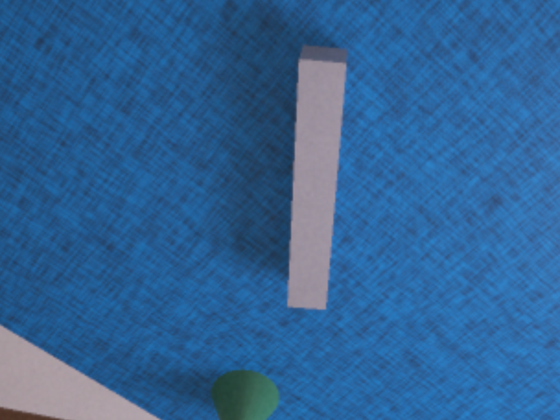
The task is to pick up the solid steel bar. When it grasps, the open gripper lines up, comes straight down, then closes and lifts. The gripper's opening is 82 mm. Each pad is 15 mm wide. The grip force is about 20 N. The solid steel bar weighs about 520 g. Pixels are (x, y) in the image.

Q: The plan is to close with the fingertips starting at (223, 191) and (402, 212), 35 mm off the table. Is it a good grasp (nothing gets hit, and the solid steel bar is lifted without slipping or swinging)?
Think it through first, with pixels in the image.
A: Way in: clear.
Between the pads: nothing. They close 8 mm short of it.
Answer: No
